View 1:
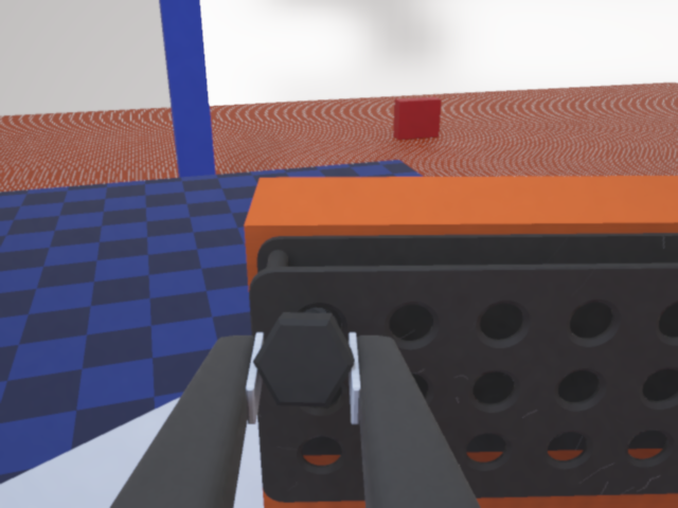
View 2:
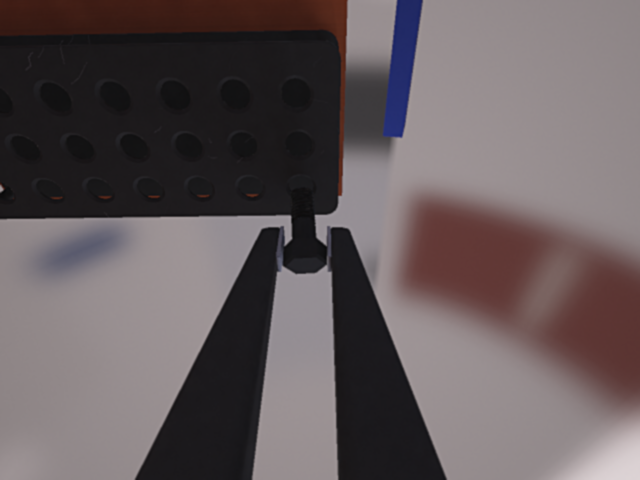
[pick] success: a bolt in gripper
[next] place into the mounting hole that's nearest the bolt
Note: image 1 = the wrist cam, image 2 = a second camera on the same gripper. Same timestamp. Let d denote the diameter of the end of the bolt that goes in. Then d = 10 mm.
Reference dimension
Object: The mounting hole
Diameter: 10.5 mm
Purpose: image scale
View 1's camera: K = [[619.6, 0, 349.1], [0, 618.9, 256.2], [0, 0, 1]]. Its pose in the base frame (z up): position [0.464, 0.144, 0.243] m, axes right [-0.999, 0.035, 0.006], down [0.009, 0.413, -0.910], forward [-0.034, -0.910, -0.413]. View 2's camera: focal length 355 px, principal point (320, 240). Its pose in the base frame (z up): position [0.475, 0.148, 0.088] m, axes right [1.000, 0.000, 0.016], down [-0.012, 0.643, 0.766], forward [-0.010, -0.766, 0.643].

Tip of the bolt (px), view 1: (317, 328)
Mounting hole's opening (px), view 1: (319, 327)
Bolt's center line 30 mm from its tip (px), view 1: (304, 359)
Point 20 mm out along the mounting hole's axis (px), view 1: (318, 377)
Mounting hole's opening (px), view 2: (301, 187)
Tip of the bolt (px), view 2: (301, 193)
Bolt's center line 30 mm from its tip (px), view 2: (305, 257)
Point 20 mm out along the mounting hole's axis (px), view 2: (298, 215)
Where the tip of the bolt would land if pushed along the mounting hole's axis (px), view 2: (302, 190)
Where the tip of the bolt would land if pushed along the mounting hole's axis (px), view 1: (317, 322)
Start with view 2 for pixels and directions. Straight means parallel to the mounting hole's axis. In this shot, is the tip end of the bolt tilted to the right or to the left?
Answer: It's tilted to the left.
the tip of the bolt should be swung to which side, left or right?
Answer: right
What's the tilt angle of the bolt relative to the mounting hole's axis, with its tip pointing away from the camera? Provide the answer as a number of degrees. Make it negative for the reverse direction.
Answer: -20
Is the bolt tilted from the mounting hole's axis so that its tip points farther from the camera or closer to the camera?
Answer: Closer
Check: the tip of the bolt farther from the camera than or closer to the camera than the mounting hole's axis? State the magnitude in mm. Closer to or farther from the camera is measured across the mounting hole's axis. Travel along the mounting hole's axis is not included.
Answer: Farther, 1.2 mm
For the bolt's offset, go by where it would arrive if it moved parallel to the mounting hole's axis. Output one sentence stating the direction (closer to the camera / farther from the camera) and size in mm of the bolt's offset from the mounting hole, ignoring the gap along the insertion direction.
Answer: The bolt is 1.2 mm farther from the camera.
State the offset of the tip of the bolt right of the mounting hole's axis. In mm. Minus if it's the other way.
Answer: 0.5
